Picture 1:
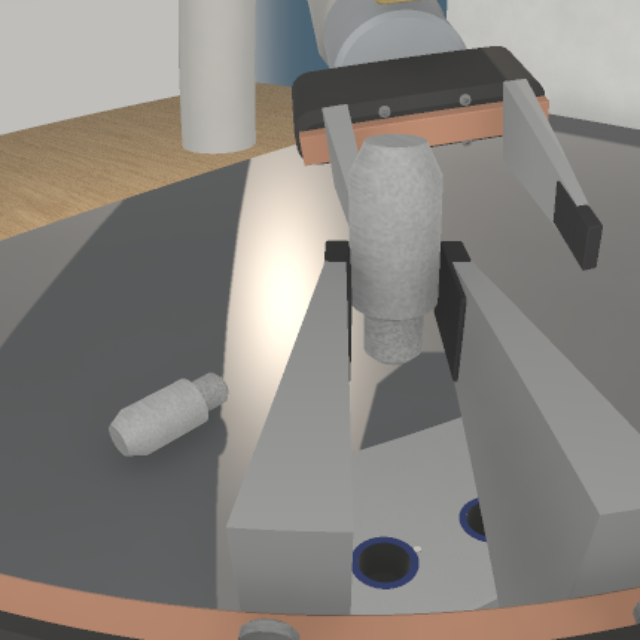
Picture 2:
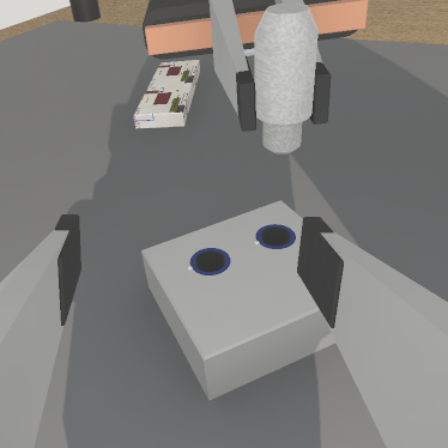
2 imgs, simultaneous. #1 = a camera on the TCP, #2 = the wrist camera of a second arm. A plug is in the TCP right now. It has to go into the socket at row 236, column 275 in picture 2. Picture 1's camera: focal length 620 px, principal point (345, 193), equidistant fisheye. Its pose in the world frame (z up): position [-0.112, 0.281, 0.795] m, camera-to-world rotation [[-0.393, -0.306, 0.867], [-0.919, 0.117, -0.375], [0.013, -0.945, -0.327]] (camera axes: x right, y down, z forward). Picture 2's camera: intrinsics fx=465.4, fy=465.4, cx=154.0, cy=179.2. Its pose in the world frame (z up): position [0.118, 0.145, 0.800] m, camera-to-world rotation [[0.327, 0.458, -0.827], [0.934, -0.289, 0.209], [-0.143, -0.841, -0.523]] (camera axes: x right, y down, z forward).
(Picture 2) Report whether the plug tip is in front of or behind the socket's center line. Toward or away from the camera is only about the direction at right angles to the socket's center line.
In front

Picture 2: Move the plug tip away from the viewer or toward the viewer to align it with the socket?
Away

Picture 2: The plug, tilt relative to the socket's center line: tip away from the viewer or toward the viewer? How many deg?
Away, 1.6 degrees

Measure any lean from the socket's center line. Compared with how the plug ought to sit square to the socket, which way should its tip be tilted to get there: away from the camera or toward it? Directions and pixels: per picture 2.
Toward it

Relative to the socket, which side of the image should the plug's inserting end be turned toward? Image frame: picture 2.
Right

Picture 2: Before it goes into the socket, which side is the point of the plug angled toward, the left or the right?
It's angled toward the left.
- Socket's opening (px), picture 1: (384, 562)
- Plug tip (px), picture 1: (392, 354)
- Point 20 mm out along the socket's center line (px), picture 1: (389, 512)
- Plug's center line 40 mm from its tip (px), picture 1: (395, 181)
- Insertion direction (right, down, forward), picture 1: [-0.01, 0.94, 0.33]
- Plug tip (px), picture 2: (281, 147)
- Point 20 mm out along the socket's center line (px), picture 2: (275, 199)
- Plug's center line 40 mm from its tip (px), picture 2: (285, 35)
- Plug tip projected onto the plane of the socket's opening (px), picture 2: (281, 261)
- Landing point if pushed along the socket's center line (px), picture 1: (381, 515)

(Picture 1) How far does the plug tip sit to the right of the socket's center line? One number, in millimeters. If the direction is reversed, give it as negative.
-2

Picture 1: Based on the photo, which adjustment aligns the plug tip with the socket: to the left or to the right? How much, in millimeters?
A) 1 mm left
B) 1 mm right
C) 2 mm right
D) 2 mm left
C
